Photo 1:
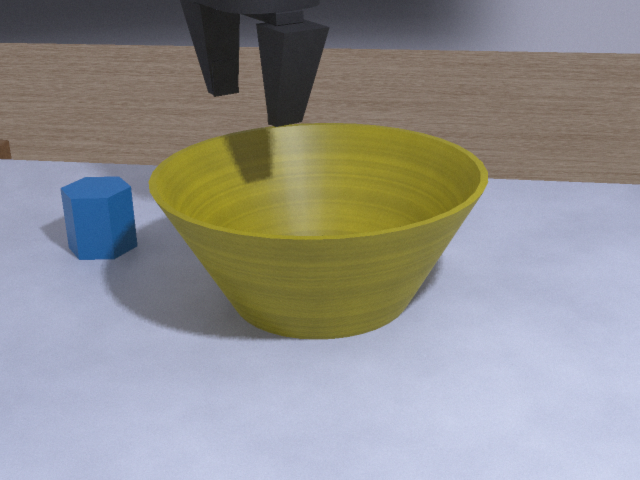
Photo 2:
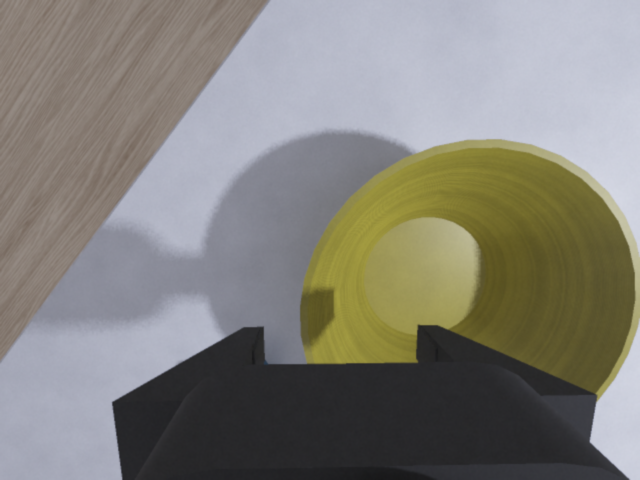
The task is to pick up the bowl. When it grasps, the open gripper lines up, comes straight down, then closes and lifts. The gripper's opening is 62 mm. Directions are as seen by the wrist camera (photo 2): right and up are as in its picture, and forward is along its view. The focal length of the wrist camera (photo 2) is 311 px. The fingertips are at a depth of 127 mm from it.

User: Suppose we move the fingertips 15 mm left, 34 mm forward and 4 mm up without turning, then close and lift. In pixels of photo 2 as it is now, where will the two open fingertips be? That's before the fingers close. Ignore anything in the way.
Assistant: (246, 312) and (367, 311)

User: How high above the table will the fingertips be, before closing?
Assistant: 49 mm

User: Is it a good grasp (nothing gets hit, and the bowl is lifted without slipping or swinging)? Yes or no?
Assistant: No
